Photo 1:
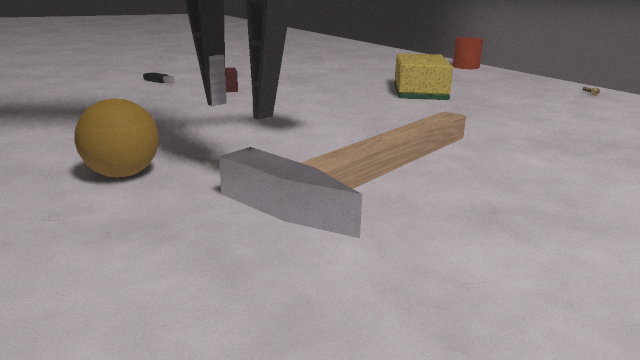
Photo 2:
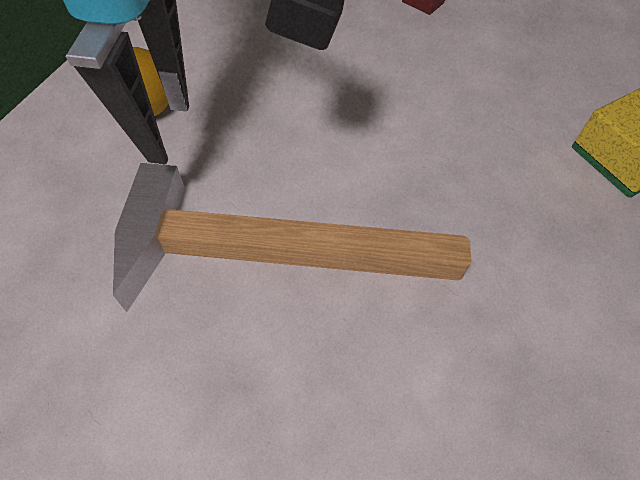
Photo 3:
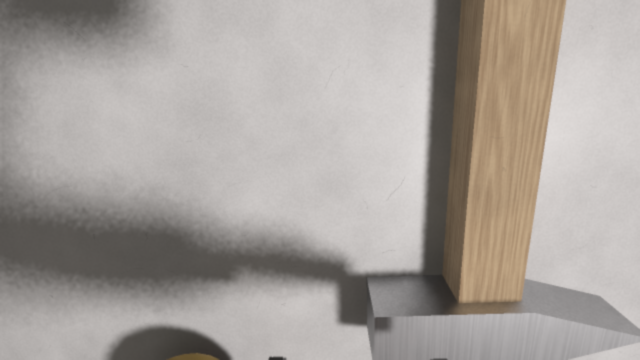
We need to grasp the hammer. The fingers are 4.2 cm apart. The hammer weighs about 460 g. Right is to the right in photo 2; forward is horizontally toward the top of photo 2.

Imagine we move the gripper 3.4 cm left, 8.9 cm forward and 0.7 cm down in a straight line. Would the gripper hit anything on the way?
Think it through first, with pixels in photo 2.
Path of the gripper's tip: (169, 133) to (145, 54)
Height above the table: 4.9 cm to 4.1 cm
After 5.6 cm, a finger hits the ball at (156, 62).
Answer: Yes.
